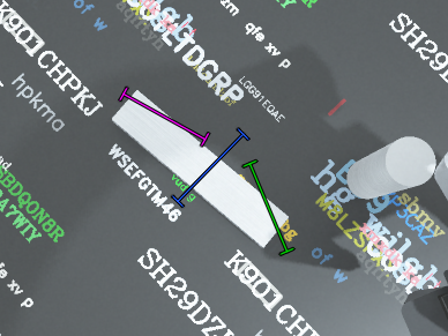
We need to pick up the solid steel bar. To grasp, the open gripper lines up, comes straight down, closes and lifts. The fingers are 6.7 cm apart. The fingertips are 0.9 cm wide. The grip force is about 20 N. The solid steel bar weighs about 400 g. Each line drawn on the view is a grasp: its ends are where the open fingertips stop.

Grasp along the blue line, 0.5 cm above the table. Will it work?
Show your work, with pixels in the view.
Open fingertips: (177, 201) and (243, 134)
Way in: clear.
The fingers overlap it by 0.9 cm from their tips.
Width at the pads: 2.7 cm
Once gripped, the pads press on it head-on.
Weight: about 400 g
Center of mass: (199, 168), 0.5 cm horizontally from the middle of where it's gripped
The pads can hold that.
Answer: Yes
